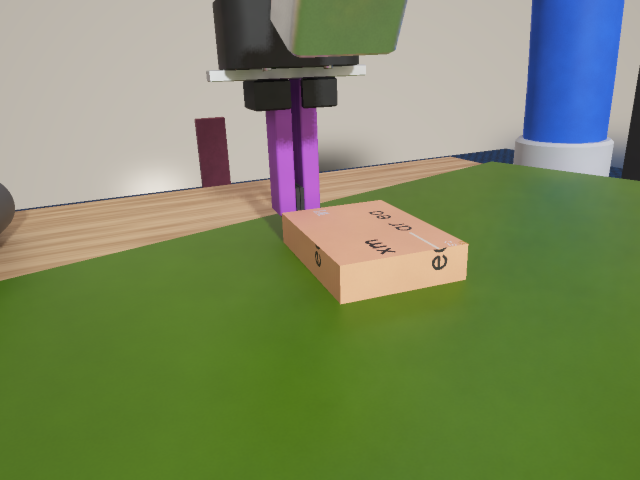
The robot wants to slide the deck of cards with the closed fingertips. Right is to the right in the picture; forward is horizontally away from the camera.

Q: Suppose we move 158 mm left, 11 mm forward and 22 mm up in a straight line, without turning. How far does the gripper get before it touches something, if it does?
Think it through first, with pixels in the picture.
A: Path of the gripper's tip: (295, 210) to (43, 179)
Height above the table: 13 mm to 35 mm
Nothing is in the way.
Answer: All the way
